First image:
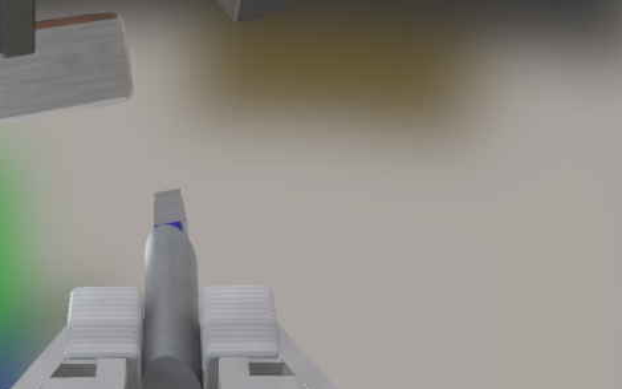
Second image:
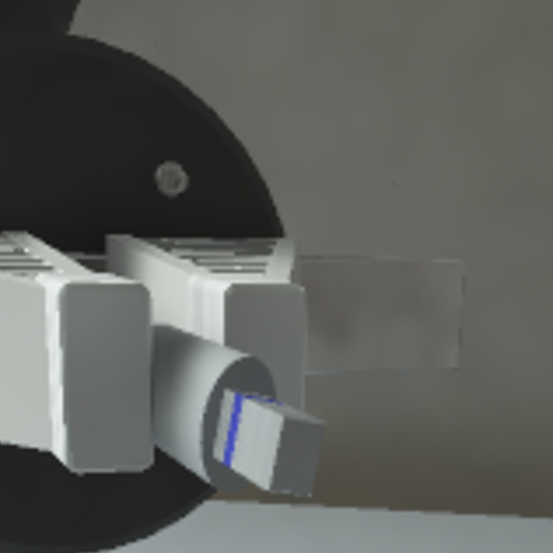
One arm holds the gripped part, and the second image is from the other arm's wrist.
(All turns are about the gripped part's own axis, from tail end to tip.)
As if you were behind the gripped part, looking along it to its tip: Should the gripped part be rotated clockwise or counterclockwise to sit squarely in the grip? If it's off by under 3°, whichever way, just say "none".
Clockwise
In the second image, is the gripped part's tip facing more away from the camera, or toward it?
Toward
